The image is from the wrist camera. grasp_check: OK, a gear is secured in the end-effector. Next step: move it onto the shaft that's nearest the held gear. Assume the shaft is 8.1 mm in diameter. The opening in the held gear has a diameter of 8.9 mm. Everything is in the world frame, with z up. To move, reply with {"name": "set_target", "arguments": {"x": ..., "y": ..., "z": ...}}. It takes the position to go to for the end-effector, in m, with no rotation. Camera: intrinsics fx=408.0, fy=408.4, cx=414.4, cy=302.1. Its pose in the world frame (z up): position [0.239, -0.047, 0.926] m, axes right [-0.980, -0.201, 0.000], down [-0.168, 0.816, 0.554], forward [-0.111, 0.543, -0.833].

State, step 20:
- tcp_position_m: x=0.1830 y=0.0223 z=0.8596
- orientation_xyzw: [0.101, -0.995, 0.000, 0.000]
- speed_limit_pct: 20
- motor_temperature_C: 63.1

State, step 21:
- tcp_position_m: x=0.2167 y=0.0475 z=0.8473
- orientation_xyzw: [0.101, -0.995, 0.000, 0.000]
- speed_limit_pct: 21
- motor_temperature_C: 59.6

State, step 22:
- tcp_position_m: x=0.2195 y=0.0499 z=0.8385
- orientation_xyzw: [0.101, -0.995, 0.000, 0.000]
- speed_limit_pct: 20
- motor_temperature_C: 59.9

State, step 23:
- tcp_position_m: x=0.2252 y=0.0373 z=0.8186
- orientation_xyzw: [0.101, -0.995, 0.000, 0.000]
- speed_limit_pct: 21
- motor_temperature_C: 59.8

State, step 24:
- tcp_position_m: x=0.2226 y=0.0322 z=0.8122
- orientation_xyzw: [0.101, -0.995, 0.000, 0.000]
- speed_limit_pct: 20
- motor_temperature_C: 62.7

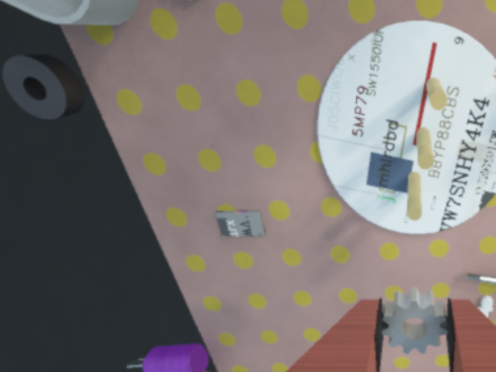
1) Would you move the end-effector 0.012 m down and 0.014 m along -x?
{"name": "set_target", "arguments": {"x": 0.2086, "y": 0.0322, "z": 0.8002}}
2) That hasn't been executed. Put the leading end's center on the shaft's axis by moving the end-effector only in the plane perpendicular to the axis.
{"name": "set_target", "arguments": {"x": 0.2232, "y": 0.0295, "z": 0.8122}}
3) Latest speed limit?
20%
